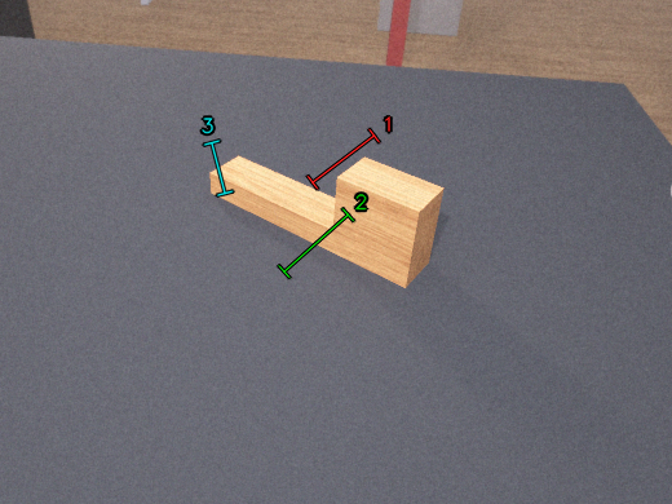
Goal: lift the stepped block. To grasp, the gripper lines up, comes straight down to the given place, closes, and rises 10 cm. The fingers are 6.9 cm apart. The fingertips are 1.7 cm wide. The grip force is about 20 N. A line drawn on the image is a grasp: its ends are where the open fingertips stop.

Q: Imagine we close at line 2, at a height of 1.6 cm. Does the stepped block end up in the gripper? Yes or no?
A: No
